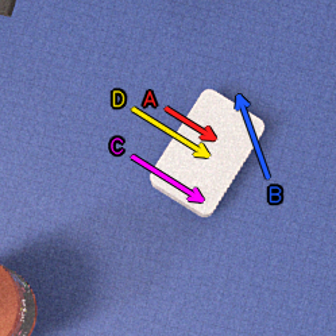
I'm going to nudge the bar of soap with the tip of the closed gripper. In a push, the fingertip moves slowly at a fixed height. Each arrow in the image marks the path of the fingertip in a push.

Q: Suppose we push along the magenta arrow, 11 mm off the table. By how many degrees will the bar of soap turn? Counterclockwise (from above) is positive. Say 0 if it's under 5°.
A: 45
